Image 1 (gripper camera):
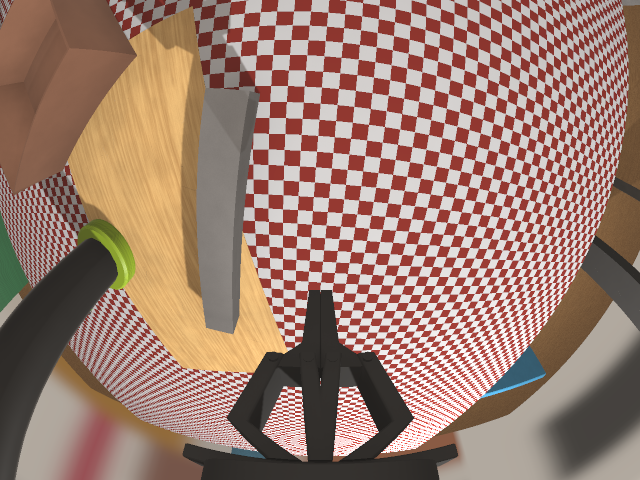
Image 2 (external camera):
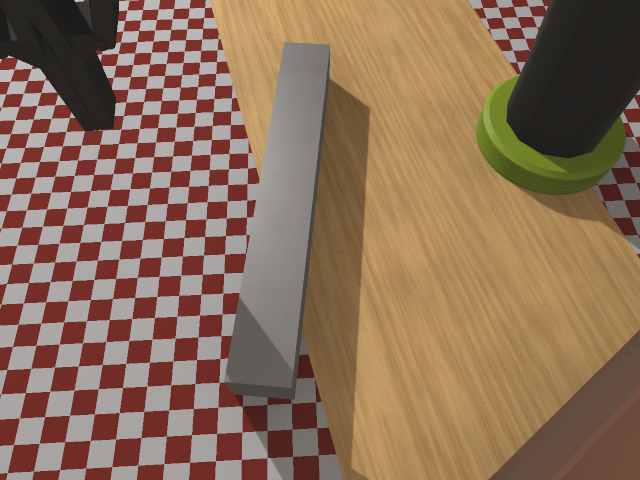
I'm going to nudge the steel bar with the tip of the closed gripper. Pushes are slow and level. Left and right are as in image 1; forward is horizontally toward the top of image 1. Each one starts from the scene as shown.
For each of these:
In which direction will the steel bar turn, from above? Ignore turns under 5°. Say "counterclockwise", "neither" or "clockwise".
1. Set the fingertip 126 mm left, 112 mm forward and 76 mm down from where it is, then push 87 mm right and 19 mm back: clockwise
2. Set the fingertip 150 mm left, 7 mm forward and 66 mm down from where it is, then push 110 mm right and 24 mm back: counterclockwise
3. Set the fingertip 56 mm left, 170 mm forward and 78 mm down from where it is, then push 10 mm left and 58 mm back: neither
